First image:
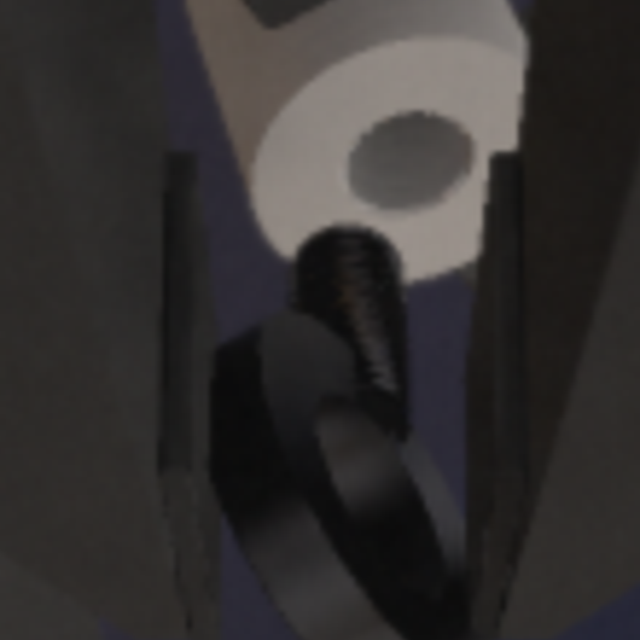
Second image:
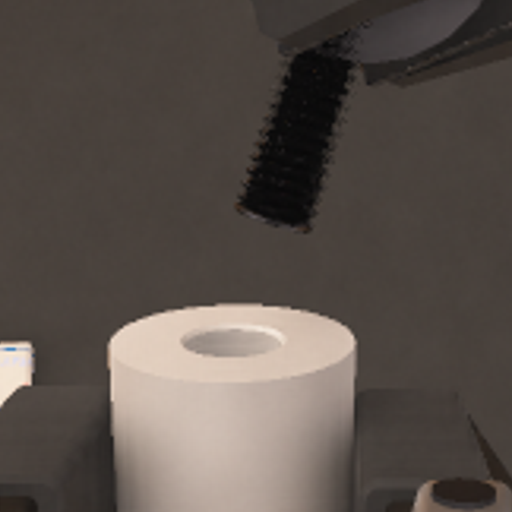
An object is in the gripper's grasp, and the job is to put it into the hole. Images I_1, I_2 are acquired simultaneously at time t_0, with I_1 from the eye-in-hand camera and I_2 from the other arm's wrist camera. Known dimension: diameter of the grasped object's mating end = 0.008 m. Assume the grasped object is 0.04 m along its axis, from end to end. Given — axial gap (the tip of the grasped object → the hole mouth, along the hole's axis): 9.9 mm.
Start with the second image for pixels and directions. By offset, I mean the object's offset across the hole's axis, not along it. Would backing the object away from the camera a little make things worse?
Yes
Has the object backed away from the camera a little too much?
Yes
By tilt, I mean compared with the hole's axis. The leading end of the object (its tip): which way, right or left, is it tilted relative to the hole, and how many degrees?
Left, 17.8°
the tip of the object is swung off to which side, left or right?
left
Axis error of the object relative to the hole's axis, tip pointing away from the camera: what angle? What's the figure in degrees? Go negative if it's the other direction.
-4.4
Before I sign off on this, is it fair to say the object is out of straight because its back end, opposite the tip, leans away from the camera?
Yes
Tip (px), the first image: (347, 272)
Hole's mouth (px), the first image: (408, 165)
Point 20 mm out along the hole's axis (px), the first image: (484, 358)
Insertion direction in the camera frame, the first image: [-0.23, -0.74, 0.63]
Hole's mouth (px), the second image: (232, 339)
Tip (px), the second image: (272, 220)
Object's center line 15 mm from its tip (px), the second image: (321, 65)
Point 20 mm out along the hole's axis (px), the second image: (229, 120)
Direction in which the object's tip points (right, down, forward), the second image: [-0.31, 0.94, 0.17]
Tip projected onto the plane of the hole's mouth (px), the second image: (272, 321)
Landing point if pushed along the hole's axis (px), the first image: (313, 178)
